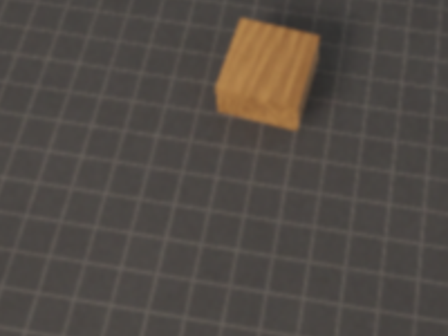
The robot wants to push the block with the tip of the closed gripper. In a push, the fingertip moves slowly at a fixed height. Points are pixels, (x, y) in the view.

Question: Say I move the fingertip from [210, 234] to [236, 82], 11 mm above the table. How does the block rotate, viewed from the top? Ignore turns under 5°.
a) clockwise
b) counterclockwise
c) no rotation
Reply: a

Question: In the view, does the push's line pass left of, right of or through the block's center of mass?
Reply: Left of it

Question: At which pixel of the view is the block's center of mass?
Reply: [268, 73]

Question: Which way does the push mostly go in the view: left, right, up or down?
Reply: up
